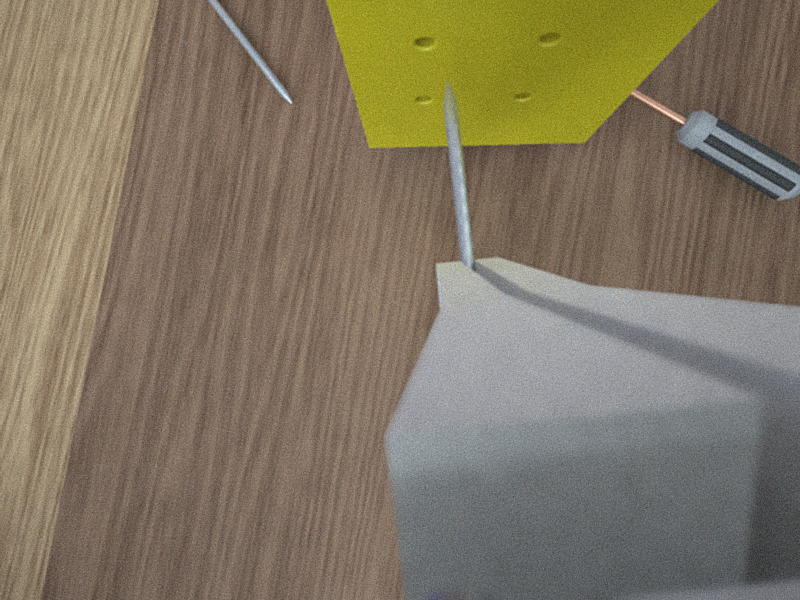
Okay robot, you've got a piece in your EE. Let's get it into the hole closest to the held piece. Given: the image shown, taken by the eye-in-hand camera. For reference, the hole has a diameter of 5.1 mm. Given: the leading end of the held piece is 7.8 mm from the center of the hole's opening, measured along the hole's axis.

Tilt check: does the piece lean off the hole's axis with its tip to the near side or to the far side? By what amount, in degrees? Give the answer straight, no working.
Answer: 0°
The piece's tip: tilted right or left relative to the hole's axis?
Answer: Left
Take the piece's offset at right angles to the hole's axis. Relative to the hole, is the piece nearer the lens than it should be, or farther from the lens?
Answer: Farther
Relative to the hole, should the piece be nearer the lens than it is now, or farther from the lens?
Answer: Nearer
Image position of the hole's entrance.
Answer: (424, 44)
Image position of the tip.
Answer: (448, 82)
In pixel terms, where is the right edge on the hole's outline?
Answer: (434, 43)
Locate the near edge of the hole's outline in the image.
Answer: (424, 38)
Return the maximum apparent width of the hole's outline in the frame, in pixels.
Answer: 20
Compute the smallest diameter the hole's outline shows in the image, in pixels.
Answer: 11
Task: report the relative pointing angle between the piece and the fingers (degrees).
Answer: 73
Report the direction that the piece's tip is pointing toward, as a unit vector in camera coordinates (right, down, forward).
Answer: [-0.10, -0.99, 0.04]
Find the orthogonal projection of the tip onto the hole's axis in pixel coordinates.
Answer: (425, 73)
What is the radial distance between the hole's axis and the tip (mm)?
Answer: 8
